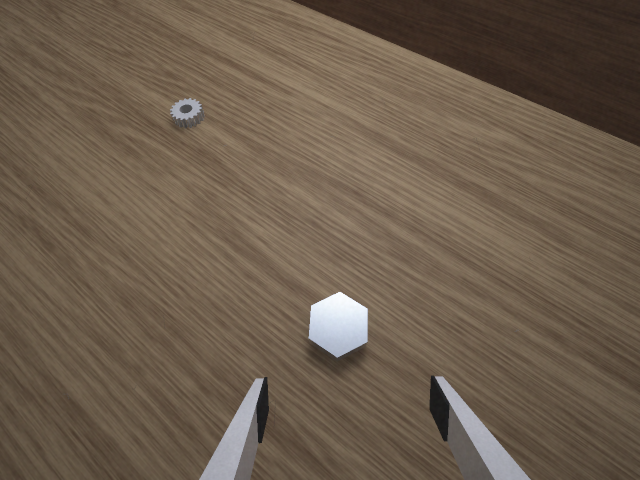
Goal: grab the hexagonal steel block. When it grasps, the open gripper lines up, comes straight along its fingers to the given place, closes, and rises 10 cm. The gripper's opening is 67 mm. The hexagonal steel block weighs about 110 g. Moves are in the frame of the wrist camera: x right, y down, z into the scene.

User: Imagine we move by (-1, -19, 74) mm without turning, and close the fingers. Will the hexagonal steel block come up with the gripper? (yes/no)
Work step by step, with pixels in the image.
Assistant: Open fingertips: (284, 311) and (392, 310)
Their height above the table: 12 mm
Way in: clear.
The fingers overlap it by 8 mm from their tips.
Width at the pads: 35 mm
Once gripped, the pads press on it head-on.
Weight: about 110 g
Center of mass: (338, 326)
The pads can hold that.
Answer: yes

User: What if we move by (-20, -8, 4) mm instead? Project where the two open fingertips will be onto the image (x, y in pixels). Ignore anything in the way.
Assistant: (223, 370) and (380, 368)

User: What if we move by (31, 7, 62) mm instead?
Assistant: (336, 359) and (450, 358)

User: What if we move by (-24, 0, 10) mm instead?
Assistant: (217, 384) and (368, 382)

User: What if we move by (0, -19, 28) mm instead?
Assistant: (276, 330) and (412, 329)

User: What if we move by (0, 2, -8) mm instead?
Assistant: (265, 408) and (436, 406)

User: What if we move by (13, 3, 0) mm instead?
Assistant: (300, 401) and (462, 399)
